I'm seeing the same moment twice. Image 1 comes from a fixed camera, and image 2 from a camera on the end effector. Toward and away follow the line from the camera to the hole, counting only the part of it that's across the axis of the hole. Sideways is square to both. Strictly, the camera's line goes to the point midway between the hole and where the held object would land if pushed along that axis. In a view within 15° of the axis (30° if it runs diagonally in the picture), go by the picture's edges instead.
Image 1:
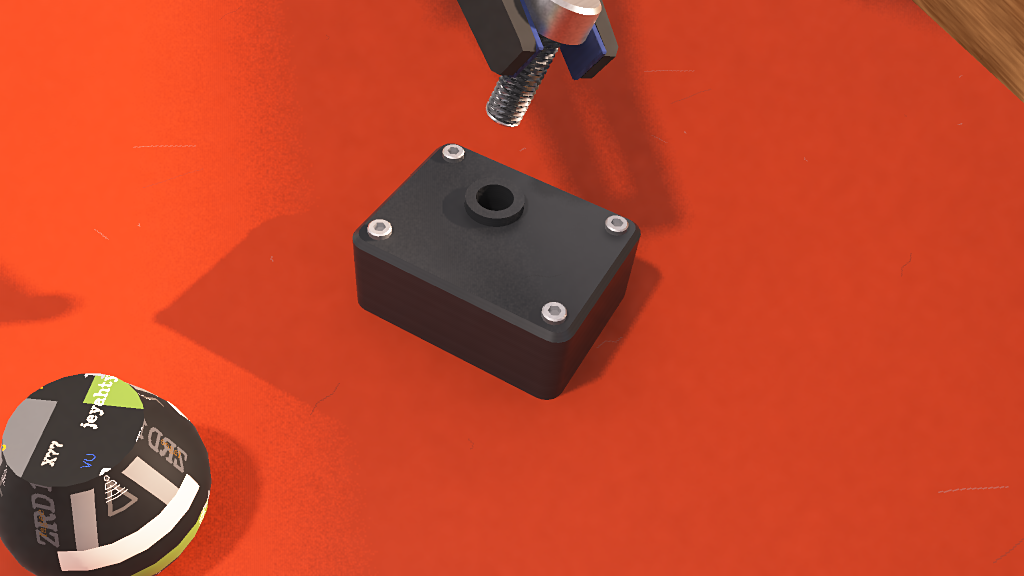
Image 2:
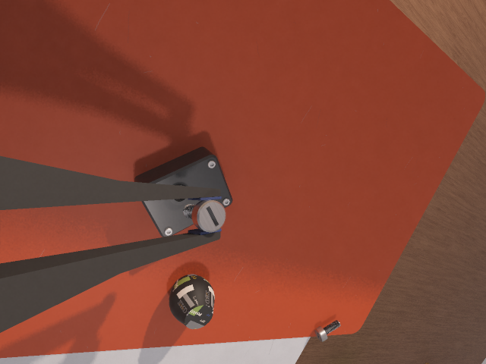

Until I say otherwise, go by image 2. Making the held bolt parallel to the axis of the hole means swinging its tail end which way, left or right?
Left

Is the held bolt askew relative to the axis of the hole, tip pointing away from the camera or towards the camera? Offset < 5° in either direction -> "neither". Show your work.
Tip at [189, 210]
30 mm back along its center line: [212, 216]
If it were straight, that would be at [205, 238]
The difference has a component of 12.5 px towards the camera
At about 1.74 px/mm, that's 12.5 / 1.74 = 7.2 mm
Its tail end leans asin(7.2 / 30) = 14° that way, so its tip points away from the camera
So: Away

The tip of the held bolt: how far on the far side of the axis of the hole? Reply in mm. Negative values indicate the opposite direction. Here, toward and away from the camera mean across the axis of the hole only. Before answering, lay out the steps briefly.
Image 2: tip at [189, 210], hole at [180, 195]
Image 1: tip at [502, 115], hole at [494, 197]
Let g be the gap along the axis, d the offset away from image 2's camera, and s the offset to the right in image 2
s ≈ 0.0 mm
In image 2 it looks 10.1 mm out along the axis: 0.45 g + 0.89 d = 10.1
In image 1 it looks 16.7 mm out along the axis: 0.73 g - 0.64 d - 0.26 s = 16.7
Solving: g = 22.7 mm, d = -0.2 mm
So: -0.2
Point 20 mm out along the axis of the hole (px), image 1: [500, 127]
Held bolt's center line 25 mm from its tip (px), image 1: [555, 10]
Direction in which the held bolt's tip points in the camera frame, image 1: [-0.41, 0.68, 0.61]
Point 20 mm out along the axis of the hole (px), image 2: [188, 208]
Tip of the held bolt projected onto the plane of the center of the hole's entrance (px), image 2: [179, 195]
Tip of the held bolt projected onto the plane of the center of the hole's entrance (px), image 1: [495, 197]
